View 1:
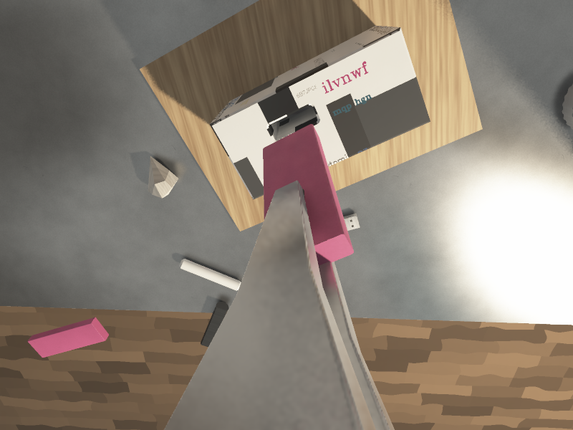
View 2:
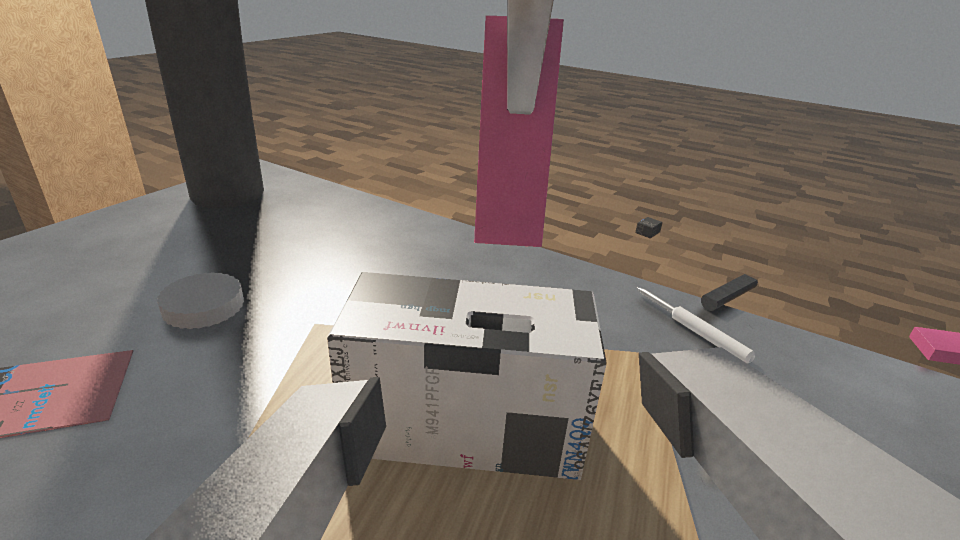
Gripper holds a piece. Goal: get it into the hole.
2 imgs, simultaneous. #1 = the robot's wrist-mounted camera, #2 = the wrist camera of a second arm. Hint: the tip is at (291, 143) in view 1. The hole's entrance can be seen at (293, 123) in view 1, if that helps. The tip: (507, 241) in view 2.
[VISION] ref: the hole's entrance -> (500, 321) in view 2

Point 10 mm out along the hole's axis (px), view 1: (292, 128)
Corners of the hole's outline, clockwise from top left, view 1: (267, 126), (311, 104), (318, 121), (275, 141)
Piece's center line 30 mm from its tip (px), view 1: (296, 176)
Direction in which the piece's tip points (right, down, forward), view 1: [-0.06, -0.59, 0.80]
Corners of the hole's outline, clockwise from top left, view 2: (469, 312), (531, 317), (532, 331), (467, 325)
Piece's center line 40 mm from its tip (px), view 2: (515, 135)
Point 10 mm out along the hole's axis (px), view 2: (502, 302)
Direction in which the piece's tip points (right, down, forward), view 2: [-0.05, 0.93, 0.35]
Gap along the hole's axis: 38.0 mm
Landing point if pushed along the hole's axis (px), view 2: (500, 321)
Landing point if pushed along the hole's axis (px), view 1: (292, 123)

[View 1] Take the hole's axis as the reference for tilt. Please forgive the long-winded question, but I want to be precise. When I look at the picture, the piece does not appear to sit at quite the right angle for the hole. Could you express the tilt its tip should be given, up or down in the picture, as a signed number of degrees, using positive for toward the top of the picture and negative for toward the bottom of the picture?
-9°

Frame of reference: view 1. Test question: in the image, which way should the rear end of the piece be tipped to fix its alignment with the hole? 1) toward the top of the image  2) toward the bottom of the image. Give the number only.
1

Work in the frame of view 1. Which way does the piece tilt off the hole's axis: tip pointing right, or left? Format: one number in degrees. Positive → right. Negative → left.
-5

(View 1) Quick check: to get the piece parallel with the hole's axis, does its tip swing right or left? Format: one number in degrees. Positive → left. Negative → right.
-5

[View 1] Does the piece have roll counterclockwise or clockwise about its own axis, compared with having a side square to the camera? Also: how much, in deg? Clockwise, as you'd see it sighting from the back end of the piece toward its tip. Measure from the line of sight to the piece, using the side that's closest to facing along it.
Counterclockwise, 19°

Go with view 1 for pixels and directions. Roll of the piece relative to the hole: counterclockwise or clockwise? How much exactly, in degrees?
Counterclockwise, 1°

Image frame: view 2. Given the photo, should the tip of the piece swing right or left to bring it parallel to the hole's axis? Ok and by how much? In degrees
Left, 1°
